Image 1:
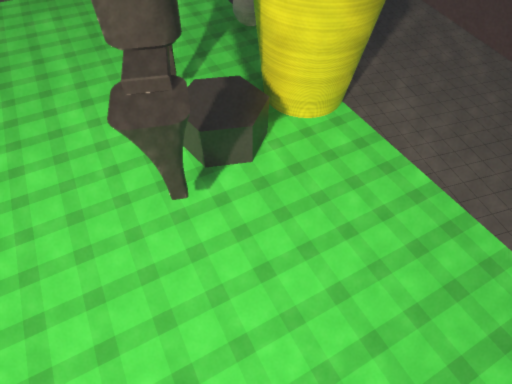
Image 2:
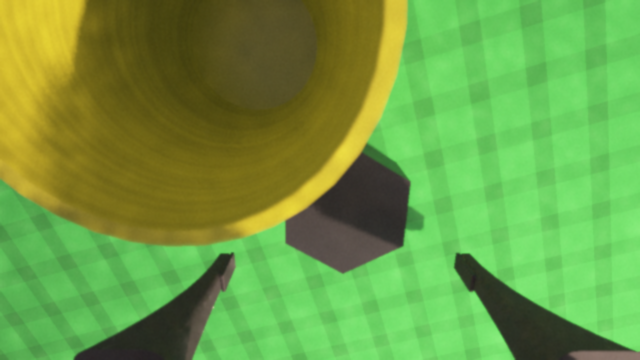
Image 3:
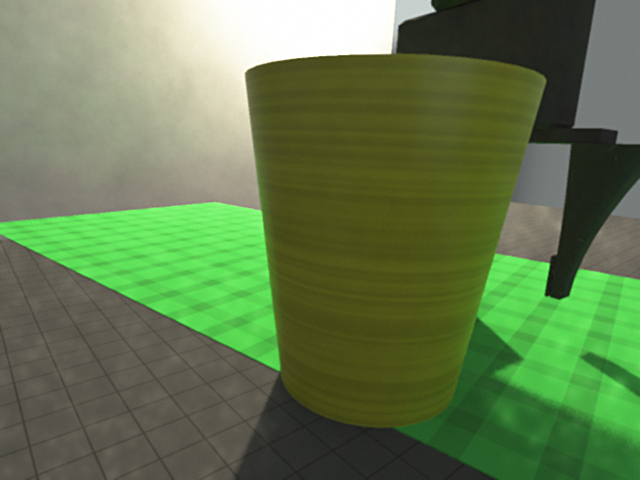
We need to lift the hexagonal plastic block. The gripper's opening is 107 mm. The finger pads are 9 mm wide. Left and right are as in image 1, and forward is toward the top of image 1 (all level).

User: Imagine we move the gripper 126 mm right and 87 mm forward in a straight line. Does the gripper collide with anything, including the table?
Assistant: Yes.
